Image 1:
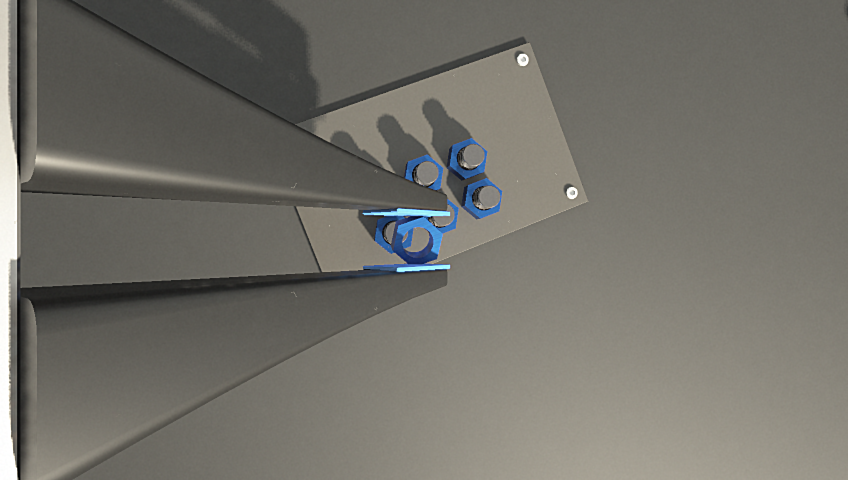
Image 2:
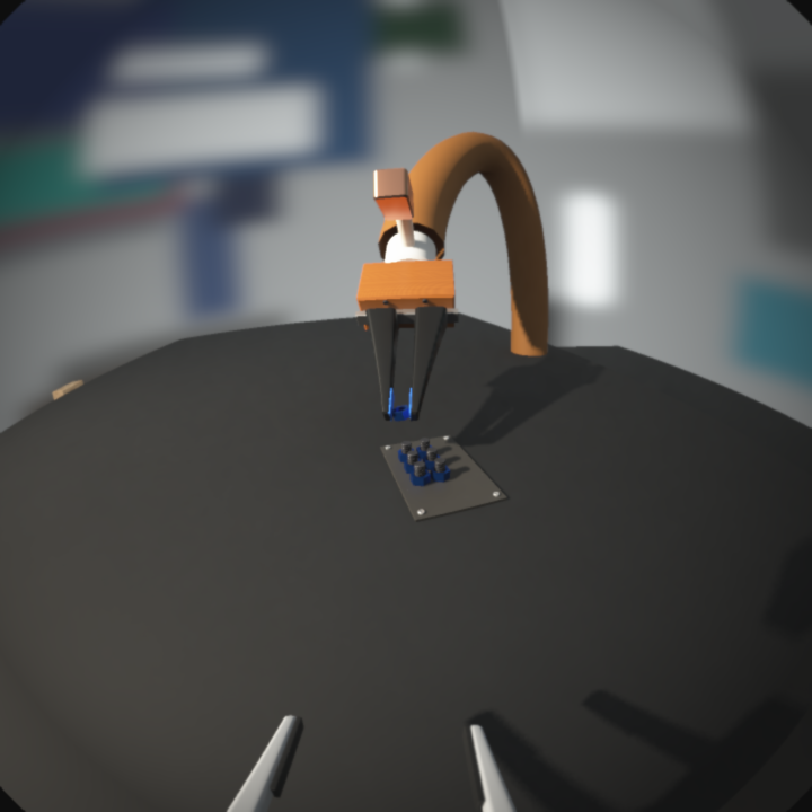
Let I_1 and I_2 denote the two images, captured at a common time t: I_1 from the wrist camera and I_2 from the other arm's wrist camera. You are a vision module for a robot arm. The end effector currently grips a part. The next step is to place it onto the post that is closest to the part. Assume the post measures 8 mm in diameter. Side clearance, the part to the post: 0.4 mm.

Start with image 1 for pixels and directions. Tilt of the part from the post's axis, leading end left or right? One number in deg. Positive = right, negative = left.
-2

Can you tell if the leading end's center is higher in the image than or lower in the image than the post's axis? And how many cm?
lower, 0.2 cm

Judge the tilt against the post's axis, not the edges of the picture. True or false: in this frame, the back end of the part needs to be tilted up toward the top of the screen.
True

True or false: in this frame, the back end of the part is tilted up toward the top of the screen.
False

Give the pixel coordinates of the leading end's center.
[414, 237]

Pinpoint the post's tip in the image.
[396, 232]

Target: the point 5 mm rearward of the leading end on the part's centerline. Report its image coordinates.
[417, 241]

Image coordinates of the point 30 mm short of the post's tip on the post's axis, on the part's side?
[406, 231]

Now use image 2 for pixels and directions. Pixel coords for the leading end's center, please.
[402, 417]

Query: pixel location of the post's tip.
[406, 442]

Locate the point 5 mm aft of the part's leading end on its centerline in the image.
[400, 411]

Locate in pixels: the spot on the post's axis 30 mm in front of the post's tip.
[404, 407]

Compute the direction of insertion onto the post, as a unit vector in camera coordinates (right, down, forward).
[0.04, 0.93, 0.36]

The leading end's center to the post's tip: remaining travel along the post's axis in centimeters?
2.3 cm

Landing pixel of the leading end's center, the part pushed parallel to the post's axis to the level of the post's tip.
[403, 444]

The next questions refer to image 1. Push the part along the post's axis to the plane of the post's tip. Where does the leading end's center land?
[405, 237]
